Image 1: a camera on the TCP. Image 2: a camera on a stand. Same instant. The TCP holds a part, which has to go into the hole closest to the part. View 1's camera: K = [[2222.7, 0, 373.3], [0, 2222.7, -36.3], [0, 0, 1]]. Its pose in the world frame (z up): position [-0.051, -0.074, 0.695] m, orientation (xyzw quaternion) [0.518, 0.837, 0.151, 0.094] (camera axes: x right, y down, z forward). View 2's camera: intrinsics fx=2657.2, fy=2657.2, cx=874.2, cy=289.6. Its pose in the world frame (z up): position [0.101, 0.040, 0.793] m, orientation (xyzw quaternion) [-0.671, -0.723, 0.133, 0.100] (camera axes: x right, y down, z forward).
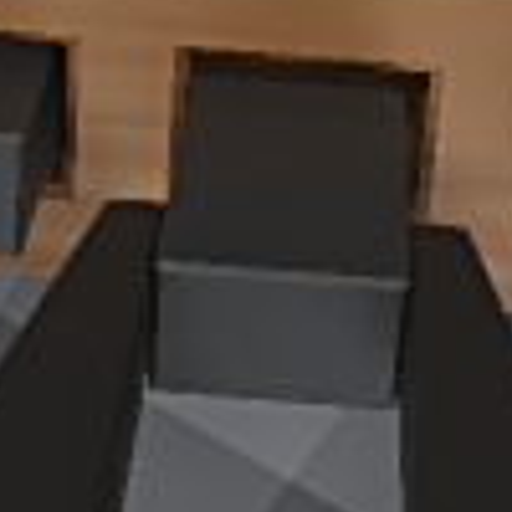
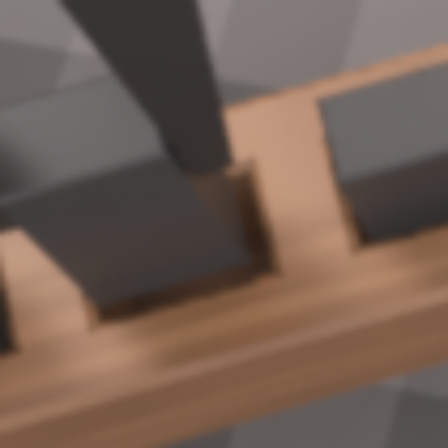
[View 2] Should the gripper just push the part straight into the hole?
Yes. It's lined up and straight, so slide it straight in.
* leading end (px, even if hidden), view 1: (294, 137)
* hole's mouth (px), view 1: (303, 138)
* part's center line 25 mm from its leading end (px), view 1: (280, 302)
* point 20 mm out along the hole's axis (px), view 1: (294, 265)
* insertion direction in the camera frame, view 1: [0.00, -0.35, 0.94]
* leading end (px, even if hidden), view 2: (165, 244)
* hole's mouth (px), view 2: (172, 243)
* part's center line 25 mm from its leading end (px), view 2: (87, 151)
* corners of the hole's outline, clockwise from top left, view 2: (73, 217), (248, 166), (273, 270), (96, 322)
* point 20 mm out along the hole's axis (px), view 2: (112, 170)
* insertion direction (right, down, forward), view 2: [0.03, 0.33, 0.94]
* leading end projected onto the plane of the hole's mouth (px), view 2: (166, 244)
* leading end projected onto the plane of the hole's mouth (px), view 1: (294, 136)
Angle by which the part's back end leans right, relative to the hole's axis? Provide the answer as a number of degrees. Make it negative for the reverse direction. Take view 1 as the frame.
0
